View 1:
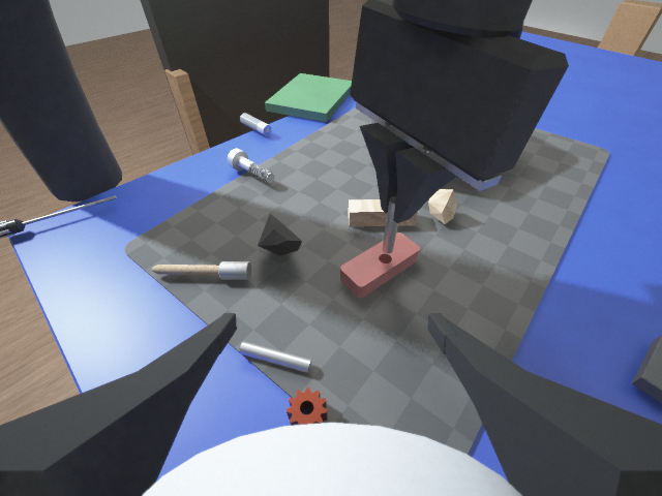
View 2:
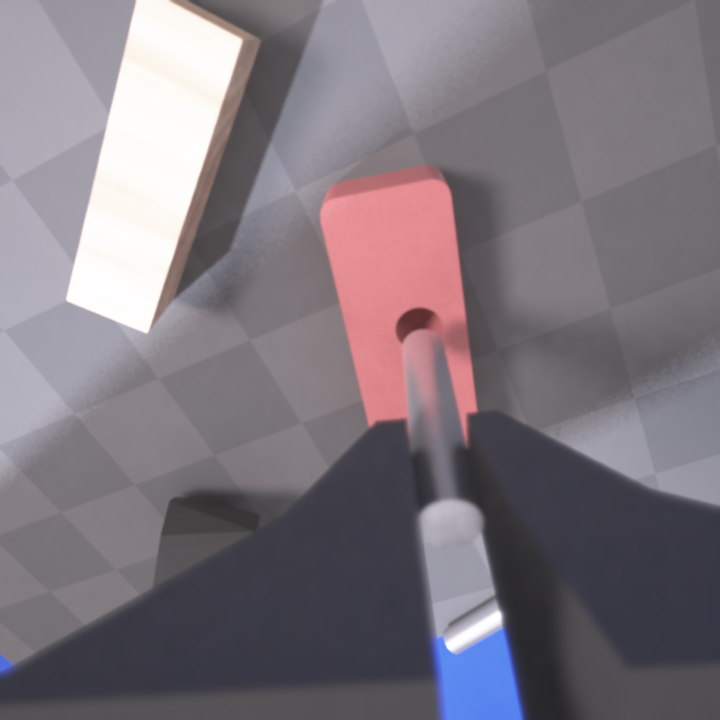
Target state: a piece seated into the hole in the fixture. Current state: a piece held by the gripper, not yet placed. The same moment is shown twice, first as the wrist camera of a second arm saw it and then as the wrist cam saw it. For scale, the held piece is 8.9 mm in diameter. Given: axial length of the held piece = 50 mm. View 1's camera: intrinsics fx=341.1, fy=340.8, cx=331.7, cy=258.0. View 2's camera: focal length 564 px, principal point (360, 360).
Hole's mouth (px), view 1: (385, 258)
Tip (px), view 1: (387, 249)
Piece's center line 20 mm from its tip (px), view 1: (390, 231)
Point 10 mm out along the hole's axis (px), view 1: (386, 250)
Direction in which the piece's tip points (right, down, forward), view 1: [0.00, 0.67, 0.74]
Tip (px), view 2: (423, 348)
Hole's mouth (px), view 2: (419, 329)
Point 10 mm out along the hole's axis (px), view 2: (422, 350)
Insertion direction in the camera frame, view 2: [0.03, -0.49, 0.87]
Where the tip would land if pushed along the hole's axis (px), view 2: (419, 326)
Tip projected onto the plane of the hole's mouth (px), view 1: (386, 258)
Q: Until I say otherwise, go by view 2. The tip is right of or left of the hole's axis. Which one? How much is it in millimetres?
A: 0.3 mm right
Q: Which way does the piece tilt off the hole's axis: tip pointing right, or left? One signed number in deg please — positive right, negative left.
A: 0
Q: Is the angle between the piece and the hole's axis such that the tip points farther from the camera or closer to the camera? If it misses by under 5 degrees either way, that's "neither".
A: neither
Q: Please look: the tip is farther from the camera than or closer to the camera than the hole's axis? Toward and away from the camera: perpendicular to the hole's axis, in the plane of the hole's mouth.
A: Closer
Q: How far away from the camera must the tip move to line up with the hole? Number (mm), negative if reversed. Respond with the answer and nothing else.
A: 0.7
